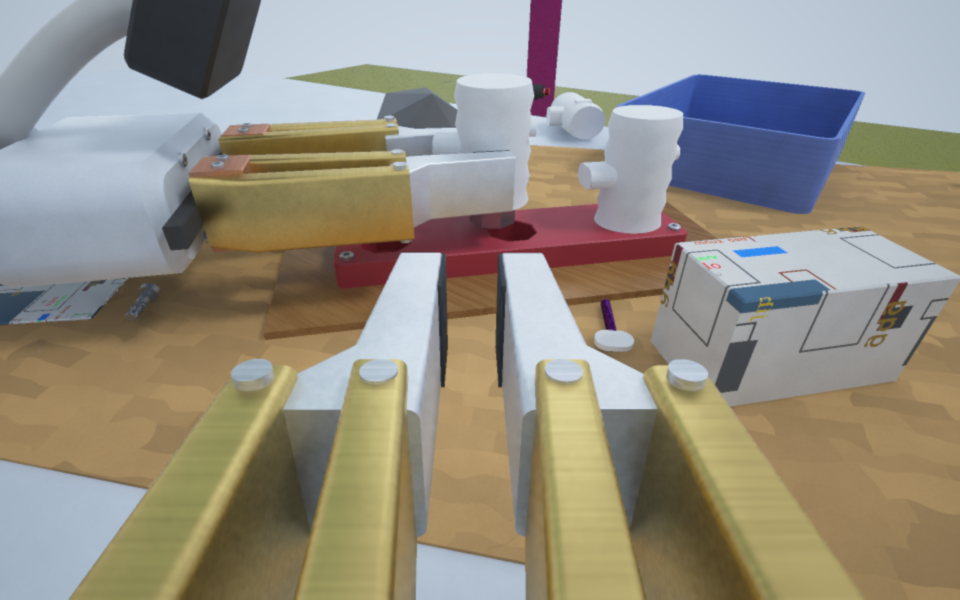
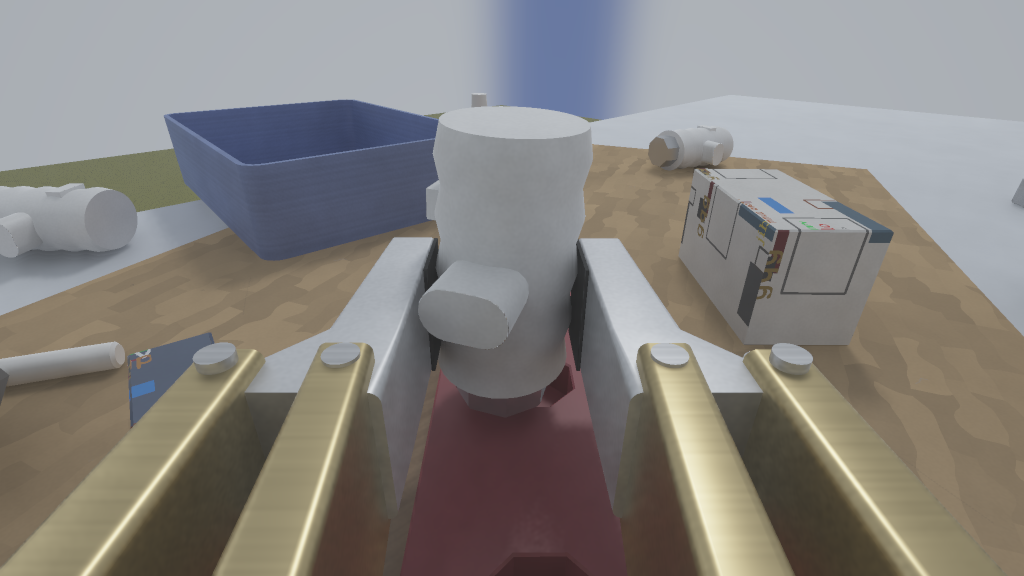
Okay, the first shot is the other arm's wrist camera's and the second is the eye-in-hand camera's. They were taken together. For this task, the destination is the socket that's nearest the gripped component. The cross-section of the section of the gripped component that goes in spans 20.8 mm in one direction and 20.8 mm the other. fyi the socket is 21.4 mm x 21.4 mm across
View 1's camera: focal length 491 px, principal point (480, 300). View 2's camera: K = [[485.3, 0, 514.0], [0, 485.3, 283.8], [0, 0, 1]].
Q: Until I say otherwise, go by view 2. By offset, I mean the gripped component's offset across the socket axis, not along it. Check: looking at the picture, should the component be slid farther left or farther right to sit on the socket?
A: Farther right
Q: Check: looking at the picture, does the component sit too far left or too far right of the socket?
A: Too far left
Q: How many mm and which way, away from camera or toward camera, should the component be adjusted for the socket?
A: 7.7 mm away from the camera.
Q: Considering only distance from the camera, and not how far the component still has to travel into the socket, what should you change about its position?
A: Move it farther from the camera
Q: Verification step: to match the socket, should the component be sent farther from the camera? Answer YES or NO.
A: YES
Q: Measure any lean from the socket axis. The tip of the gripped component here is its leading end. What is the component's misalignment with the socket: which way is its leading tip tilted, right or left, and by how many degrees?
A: Left, 3 degrees
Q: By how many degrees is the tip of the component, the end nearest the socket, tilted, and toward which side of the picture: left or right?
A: 3° to the left
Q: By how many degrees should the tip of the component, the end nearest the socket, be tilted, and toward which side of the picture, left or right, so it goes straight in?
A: 3° to the right
